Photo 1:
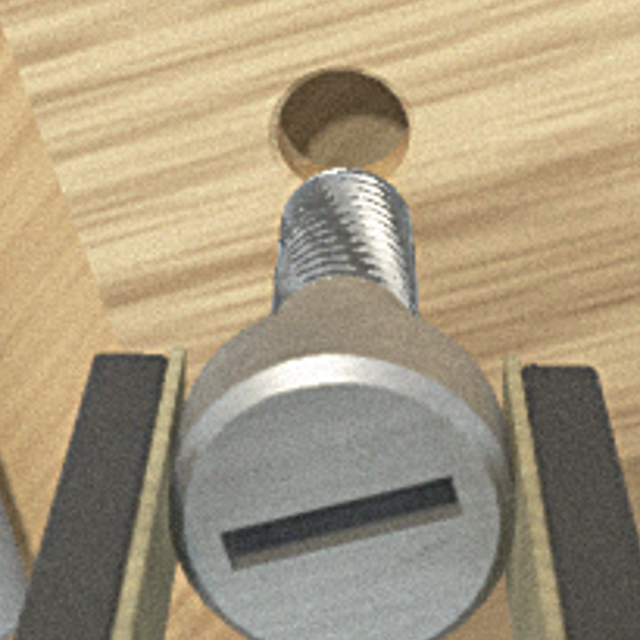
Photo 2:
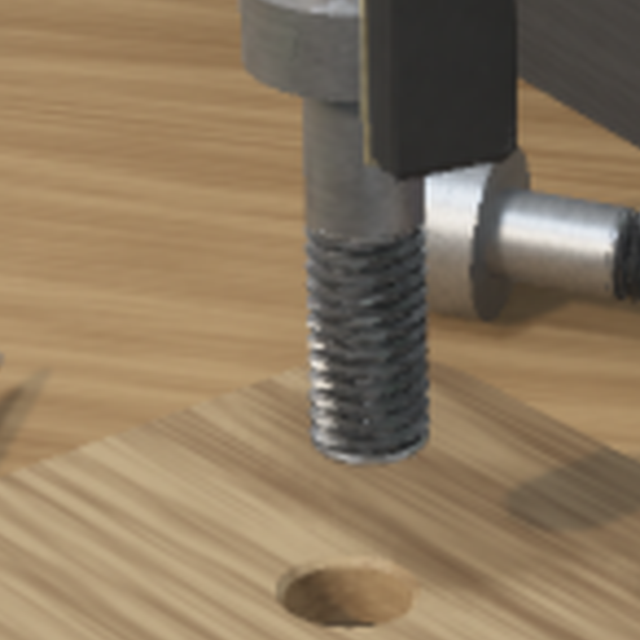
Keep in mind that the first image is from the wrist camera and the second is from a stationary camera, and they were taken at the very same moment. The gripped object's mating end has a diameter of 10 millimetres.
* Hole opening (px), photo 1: (342, 136)
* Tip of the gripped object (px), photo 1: (346, 226)
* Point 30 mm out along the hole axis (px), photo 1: (334, 308)
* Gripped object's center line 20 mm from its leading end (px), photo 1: (344, 347)
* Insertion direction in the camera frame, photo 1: [0.06, -0.30, 0.95]
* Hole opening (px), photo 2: (348, 591)
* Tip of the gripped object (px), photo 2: (370, 439)
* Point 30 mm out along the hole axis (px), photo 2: (352, 251)
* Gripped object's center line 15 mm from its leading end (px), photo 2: (366, 269)
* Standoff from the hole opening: 12.9 mm
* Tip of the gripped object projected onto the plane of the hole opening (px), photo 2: (368, 583)
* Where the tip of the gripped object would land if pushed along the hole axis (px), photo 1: (349, 159)
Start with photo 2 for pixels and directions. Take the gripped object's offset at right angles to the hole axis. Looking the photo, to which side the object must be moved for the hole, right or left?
Left
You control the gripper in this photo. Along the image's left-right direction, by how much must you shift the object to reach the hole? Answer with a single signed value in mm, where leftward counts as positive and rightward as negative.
+1.6 mm
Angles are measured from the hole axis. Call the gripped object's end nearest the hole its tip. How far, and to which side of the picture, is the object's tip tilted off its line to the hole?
2° to the right
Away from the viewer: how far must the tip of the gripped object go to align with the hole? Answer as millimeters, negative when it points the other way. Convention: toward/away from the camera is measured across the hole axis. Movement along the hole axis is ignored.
-1.3
